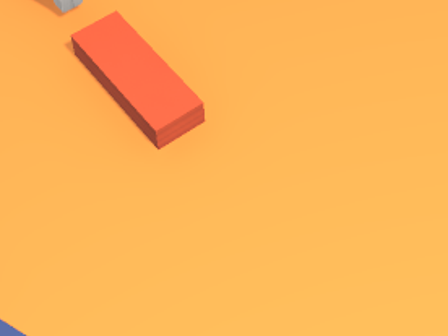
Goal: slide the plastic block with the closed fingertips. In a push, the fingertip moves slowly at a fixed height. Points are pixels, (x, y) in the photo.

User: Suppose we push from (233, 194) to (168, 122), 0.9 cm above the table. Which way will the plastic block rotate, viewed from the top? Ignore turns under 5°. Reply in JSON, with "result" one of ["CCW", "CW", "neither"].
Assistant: {"result": "neither"}
